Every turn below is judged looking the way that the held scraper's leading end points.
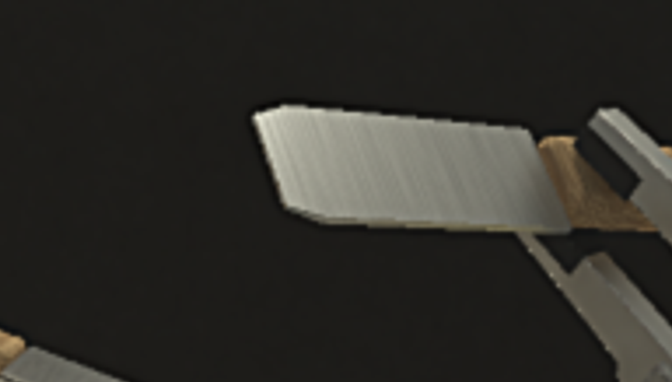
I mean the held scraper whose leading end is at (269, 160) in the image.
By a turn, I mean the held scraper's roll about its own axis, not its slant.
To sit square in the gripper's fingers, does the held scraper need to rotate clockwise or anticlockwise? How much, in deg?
clockwise, 11°
